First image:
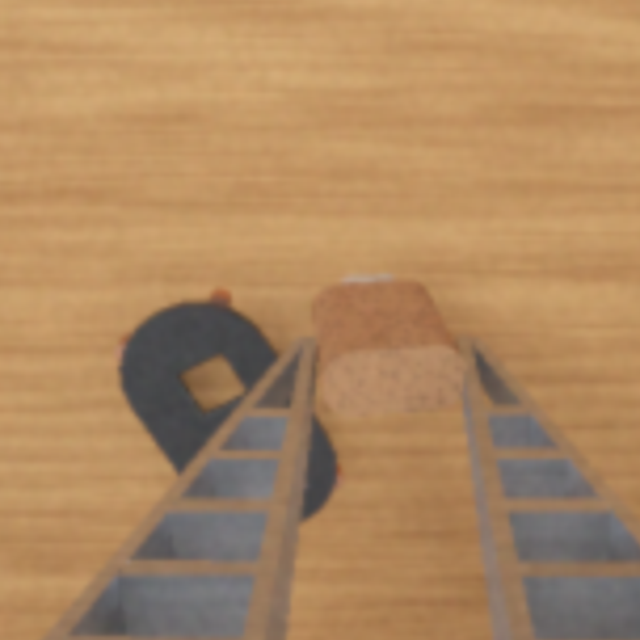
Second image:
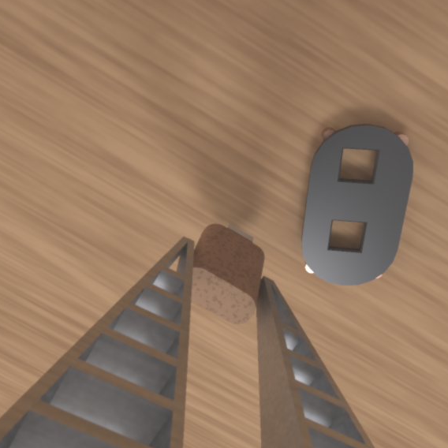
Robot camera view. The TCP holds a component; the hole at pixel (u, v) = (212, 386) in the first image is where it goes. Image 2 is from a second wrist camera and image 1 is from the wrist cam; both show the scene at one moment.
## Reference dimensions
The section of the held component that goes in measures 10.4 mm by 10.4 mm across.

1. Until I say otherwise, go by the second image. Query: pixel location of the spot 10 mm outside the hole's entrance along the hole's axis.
[351, 249]
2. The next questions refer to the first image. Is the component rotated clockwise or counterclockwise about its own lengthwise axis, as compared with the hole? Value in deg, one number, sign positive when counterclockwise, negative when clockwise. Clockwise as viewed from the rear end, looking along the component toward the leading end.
-26.0
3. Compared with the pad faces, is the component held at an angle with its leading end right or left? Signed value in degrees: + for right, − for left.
-8.3
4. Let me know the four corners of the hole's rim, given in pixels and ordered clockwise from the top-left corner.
[176, 377], [221, 355], [248, 395], [203, 417]
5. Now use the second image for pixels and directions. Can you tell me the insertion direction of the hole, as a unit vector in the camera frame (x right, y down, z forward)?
[0.11, -0.37, 0.92]
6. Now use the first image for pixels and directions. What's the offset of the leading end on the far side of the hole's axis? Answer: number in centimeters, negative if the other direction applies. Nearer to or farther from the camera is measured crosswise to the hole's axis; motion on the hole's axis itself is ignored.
-2.62
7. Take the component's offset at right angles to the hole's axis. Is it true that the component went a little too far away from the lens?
No
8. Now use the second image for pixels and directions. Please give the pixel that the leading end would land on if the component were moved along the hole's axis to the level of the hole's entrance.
[235, 236]
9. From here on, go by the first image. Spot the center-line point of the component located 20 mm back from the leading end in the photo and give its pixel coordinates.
[380, 337]
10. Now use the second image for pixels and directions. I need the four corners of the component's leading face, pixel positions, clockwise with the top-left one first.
[229, 223], [252, 237], [239, 256], [217, 243]
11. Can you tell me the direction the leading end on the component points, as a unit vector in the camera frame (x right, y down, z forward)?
[0.20, -0.36, 0.91]
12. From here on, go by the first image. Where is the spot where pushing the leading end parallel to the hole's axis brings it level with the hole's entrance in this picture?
[367, 291]
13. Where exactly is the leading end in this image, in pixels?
[367, 297]
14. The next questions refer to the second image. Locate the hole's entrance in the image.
[346, 236]
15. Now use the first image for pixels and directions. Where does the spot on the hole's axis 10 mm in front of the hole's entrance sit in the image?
[206, 411]
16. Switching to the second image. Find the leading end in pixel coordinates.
[234, 240]
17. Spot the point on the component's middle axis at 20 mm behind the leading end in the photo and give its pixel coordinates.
[226, 266]
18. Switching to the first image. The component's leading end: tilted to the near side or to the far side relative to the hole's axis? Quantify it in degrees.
3.0 degrees to the far side
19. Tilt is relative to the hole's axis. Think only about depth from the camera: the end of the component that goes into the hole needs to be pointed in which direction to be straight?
Toward the camera
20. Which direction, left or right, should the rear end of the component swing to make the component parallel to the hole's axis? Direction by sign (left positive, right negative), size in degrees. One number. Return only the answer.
4.3
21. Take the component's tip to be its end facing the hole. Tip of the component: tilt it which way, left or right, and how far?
4.3° to the right
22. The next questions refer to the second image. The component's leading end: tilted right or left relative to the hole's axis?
right
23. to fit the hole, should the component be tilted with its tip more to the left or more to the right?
left
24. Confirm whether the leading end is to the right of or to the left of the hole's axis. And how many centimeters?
4.09 cm left
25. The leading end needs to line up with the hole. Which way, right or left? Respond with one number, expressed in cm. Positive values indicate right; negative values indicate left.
4.09
